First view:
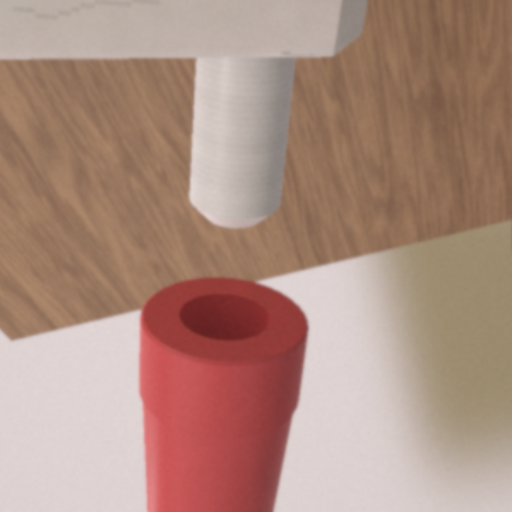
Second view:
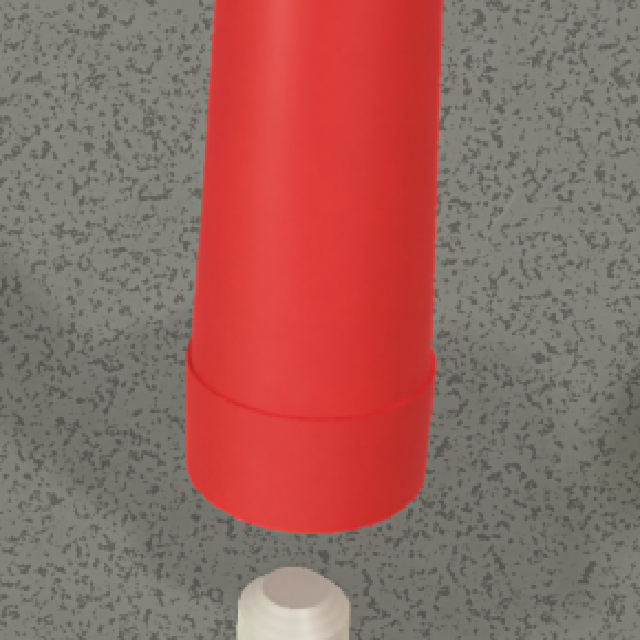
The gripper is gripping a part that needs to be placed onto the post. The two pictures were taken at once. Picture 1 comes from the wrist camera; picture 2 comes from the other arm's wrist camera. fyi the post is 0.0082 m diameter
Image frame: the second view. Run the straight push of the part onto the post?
Yes. It's lined up and straight, so push it straight on.
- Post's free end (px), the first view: x=233, y=216
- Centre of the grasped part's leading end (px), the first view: x=224, y=316
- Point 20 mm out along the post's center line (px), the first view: x=219, y=394
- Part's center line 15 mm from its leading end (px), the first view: x=215, y=436
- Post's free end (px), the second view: x=295, y=587
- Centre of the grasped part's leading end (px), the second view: x=304, y=464
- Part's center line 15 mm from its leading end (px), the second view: x=314, y=268
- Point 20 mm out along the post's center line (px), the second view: x=307, y=346
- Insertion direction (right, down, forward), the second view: [-0.01, 0.89, 0.45]
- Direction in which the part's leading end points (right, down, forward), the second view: [-0.02, 0.89, 0.45]
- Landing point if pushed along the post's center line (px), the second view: x=298, y=589
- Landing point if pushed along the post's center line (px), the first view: x=232, y=215

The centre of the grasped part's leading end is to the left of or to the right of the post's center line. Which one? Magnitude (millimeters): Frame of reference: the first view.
0.1 mm left
